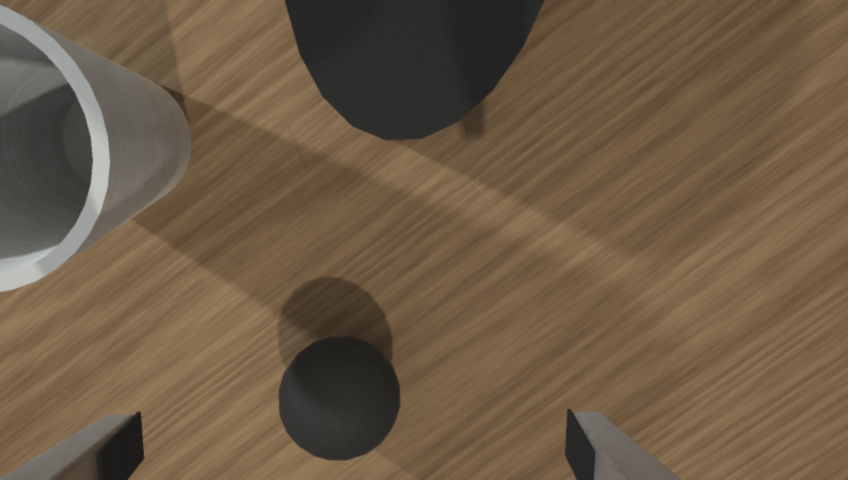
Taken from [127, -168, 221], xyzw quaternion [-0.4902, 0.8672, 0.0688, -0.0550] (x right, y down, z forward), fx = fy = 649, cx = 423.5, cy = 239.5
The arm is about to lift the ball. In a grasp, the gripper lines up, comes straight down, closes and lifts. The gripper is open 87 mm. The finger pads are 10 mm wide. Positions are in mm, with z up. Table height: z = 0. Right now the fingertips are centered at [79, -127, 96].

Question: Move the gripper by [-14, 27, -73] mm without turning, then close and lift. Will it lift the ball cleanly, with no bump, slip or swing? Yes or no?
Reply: Yes
